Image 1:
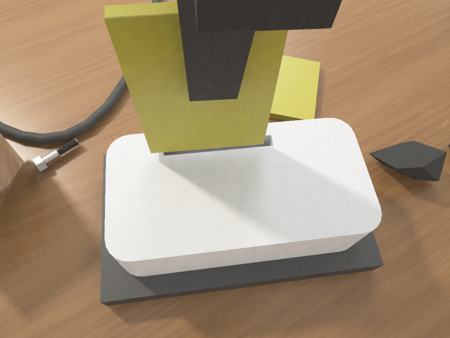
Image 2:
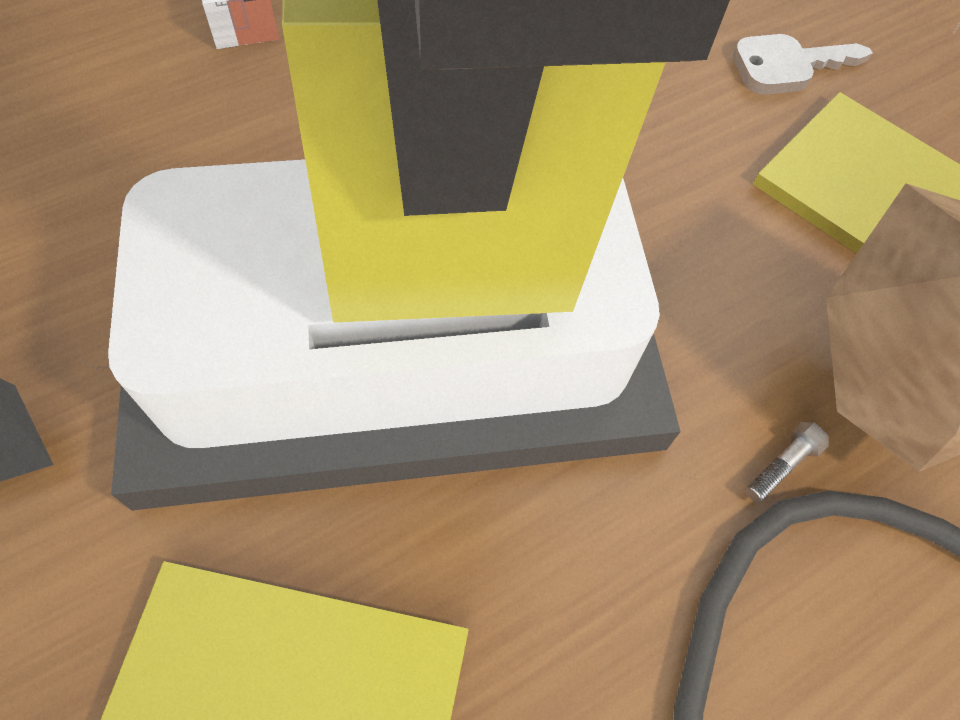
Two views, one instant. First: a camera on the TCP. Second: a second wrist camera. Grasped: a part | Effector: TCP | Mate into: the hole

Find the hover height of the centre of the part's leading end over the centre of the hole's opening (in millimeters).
3 mm

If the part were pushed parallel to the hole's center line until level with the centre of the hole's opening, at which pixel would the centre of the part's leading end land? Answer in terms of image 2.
[453, 317]

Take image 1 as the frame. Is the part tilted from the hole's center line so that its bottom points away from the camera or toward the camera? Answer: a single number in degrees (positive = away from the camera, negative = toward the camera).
0

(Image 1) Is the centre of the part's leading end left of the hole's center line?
Yes

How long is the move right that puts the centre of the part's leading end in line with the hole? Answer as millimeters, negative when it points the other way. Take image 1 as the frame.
4

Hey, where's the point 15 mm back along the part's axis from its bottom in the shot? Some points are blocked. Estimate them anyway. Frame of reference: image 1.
[205, 120]

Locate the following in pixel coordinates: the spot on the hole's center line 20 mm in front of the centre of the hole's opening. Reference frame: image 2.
[428, 259]

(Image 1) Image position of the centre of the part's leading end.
[207, 144]

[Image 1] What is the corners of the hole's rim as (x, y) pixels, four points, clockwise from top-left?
[162, 144], [271, 134], [273, 145], [163, 155]

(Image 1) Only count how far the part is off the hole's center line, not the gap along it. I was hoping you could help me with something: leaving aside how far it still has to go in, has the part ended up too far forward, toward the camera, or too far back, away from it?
forward

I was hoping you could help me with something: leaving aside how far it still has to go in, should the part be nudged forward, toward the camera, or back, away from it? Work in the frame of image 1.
back

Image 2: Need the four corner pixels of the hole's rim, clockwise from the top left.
[308, 325], [544, 303], [549, 327], [309, 349]

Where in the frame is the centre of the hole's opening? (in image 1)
[218, 145]

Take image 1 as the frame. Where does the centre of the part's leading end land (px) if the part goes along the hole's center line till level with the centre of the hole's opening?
[207, 148]

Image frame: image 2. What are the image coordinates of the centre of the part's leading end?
[454, 307]

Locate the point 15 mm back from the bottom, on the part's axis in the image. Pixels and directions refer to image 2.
[459, 256]

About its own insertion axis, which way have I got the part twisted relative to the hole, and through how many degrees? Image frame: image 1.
Clockwise, through 2 degrees.

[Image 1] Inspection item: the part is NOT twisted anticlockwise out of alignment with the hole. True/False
True

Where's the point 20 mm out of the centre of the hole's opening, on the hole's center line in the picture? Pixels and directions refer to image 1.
[220, 113]

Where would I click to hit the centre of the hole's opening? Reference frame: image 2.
[429, 326]

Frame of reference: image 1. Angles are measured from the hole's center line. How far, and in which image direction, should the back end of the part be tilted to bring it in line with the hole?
2° to the right

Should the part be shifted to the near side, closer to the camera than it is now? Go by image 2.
Yes

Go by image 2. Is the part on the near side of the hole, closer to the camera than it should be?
No
